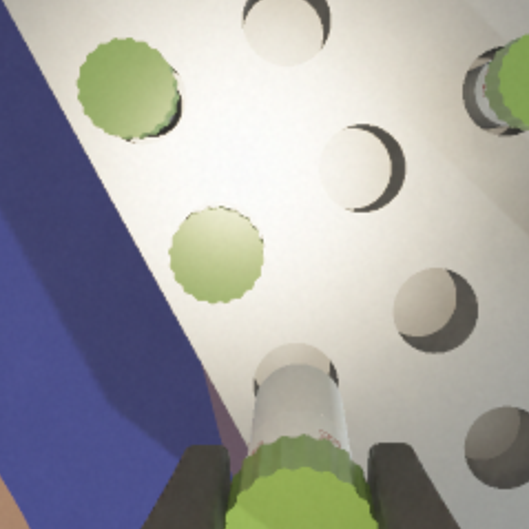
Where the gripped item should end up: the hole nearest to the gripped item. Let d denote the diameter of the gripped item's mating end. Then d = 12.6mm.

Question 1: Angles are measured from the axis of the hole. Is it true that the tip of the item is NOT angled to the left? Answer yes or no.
yes
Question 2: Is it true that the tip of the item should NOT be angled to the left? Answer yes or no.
no
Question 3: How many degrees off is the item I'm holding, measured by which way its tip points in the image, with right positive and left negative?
2°
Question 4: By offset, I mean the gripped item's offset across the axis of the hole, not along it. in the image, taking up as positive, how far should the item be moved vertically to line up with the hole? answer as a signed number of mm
-7.3 mm
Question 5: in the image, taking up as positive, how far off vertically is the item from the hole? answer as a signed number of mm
+7.3 mm
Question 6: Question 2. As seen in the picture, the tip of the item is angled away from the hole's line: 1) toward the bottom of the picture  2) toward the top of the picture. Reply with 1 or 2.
2
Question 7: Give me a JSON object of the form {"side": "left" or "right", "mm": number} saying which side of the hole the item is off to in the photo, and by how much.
{"side": "left", "mm": 1.9}
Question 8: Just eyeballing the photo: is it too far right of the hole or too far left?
It's too far left.
